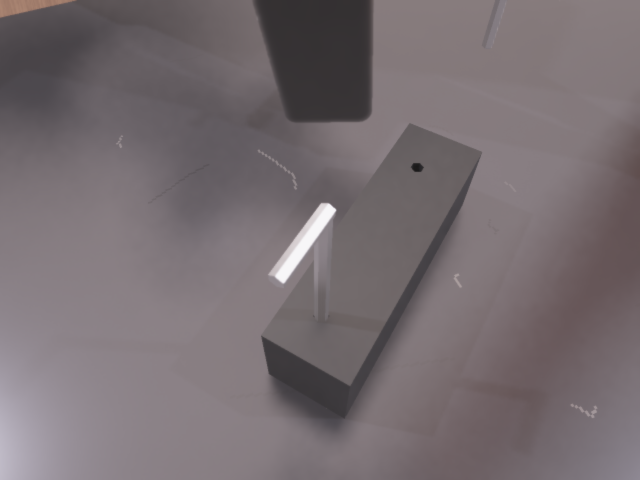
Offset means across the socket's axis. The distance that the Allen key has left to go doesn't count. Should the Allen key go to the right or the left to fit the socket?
It should go to the left.
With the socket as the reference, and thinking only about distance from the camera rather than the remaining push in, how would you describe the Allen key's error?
Further from the camera than the target
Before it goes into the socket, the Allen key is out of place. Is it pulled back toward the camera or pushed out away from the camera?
Pushed out
